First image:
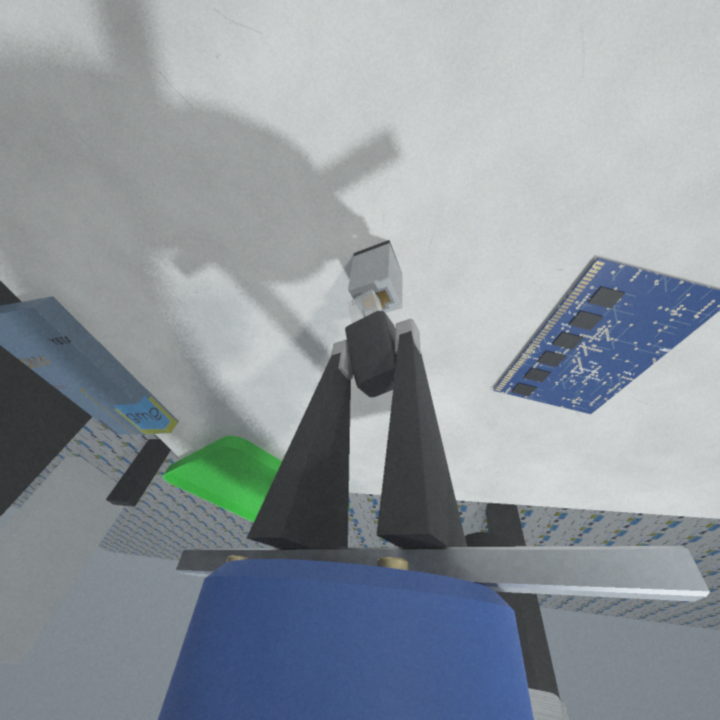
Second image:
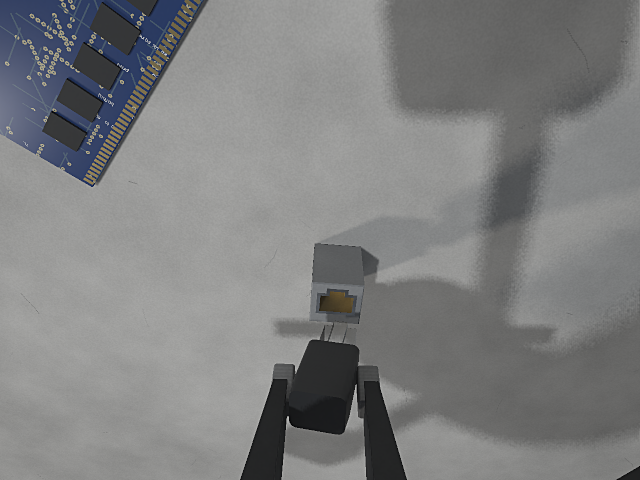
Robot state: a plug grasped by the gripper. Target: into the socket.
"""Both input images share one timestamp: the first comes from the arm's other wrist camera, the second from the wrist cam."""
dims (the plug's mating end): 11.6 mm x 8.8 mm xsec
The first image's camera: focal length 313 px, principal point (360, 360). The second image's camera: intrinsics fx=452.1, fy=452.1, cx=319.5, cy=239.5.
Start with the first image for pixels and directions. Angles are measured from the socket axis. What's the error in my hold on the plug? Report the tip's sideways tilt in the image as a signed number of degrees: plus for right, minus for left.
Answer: -14°
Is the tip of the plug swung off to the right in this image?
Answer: No.
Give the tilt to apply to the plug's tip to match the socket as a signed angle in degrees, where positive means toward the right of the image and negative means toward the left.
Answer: +14°
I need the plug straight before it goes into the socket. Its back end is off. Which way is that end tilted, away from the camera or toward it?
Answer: Away from the camera.
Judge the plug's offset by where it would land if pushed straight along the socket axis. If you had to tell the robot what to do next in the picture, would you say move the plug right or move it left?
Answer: I'd say move it right.
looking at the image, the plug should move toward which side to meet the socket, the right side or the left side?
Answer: the right side
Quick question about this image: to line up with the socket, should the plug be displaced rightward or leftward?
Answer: It should be displaced rightward.
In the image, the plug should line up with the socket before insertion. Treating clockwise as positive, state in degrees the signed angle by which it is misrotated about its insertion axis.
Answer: -4°
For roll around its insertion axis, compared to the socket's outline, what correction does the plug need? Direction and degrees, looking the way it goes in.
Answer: Clockwise 4°
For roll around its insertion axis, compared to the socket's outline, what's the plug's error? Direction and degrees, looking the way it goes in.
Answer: Counterclockwise 4°
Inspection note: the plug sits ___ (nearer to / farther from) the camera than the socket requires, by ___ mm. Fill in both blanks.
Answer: Nearer to, 5.4 mm
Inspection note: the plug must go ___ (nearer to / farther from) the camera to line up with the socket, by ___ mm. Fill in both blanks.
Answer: Farther from, 5.4 mm
